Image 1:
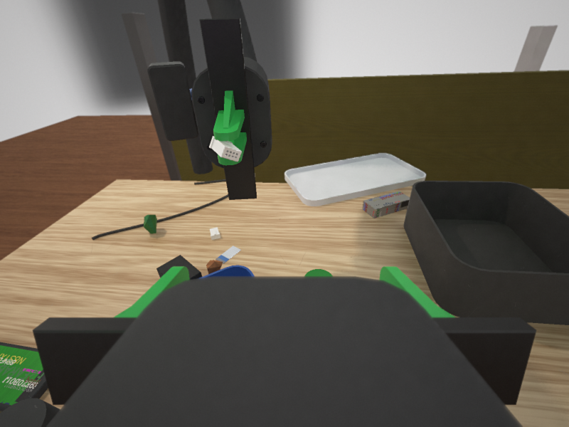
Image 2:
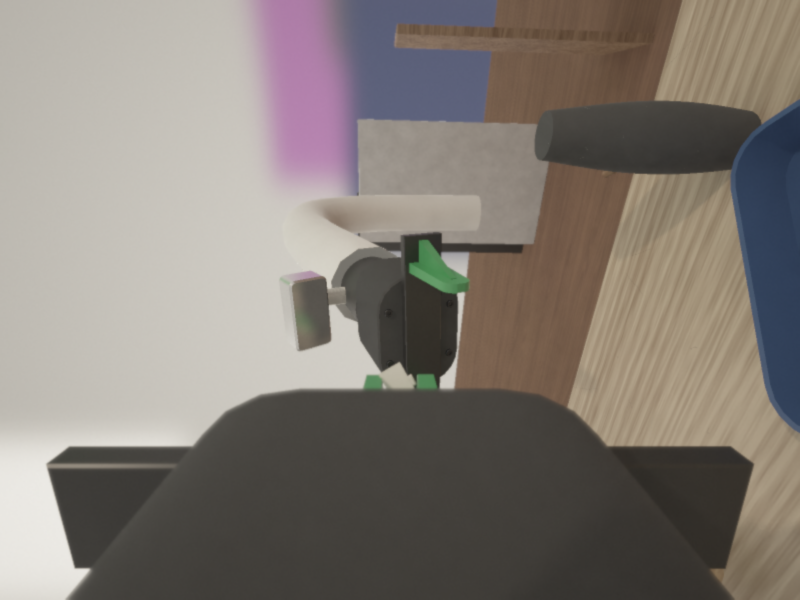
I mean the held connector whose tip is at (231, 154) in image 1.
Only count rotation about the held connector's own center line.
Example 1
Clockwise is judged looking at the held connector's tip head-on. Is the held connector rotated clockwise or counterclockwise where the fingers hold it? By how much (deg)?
clockwise, 30°
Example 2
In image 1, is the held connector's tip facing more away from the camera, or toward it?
toward
